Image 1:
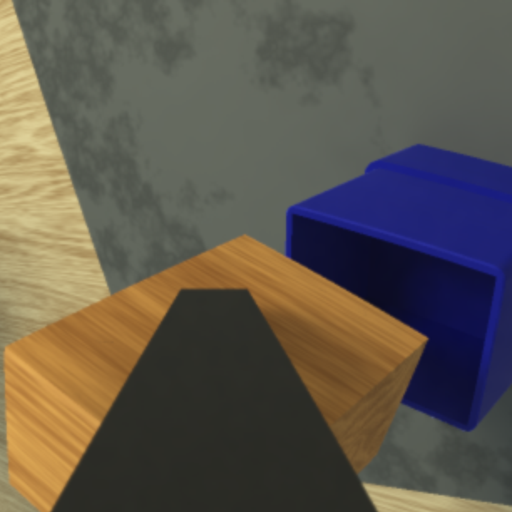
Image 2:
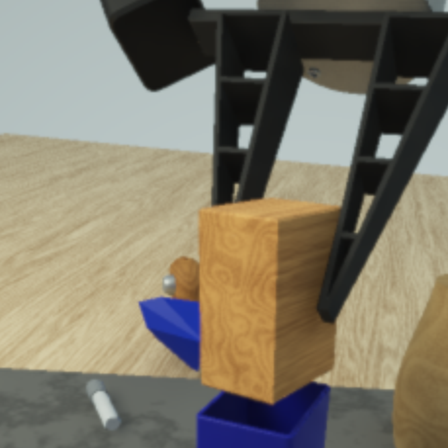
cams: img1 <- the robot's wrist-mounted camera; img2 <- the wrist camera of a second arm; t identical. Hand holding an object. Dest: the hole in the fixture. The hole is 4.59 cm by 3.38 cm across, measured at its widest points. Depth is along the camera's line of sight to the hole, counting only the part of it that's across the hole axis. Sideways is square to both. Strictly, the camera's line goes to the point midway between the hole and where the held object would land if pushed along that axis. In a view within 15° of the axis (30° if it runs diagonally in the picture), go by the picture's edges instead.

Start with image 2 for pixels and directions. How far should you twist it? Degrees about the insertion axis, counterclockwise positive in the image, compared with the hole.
+13
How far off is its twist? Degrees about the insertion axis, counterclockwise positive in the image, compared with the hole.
-13
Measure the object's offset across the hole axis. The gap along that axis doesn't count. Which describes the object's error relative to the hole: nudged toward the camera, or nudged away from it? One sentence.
It's nudged toward the camera.
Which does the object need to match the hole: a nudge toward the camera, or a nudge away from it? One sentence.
It needs a nudge away from the camera.
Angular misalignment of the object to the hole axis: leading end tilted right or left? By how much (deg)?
right, 2°
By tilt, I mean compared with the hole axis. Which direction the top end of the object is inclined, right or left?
It is inclined to the left.
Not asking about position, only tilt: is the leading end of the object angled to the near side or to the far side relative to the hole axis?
near side
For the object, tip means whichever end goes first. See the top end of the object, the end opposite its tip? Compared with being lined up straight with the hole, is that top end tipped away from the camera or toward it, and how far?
Away from the camera, 3 degrees.
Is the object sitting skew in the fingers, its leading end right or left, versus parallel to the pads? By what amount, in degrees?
0°
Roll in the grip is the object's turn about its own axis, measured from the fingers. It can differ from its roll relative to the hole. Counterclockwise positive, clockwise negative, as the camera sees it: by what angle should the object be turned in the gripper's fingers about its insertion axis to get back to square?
13°
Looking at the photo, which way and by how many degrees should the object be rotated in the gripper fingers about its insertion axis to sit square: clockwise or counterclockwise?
counterclockwise, 13°
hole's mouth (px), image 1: (380, 317)
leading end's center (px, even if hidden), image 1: (314, 343)
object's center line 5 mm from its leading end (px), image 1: (301, 353)
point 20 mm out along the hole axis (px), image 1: (326, 357)
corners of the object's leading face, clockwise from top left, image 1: (249, 238), (424, 337), (376, 447), (224, 348)
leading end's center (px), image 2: (270, 377)
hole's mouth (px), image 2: (267, 399)
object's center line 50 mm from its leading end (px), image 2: (273, 237)
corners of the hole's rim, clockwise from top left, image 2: (200, 414), (249, 369), (326, 385), (288, 434)
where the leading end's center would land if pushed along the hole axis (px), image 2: (268, 408)
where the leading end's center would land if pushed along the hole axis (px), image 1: (348, 319)
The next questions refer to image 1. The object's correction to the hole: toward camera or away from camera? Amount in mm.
Toward camera, 7 mm.
